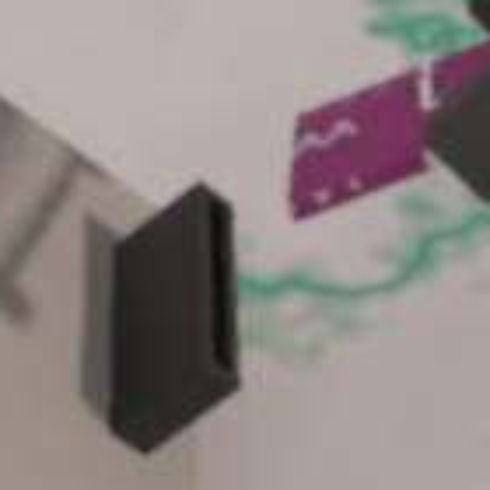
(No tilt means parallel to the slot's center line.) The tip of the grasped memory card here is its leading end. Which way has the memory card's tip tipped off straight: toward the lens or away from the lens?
Toward the lens, by 15°.
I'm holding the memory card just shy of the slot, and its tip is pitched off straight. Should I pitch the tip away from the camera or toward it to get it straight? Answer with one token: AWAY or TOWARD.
AWAY
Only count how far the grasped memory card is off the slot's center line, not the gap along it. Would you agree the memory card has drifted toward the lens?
Yes
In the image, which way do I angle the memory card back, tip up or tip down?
Tip down
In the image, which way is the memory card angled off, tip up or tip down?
Tip up
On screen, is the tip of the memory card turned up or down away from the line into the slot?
up
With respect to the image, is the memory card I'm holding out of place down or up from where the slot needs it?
up
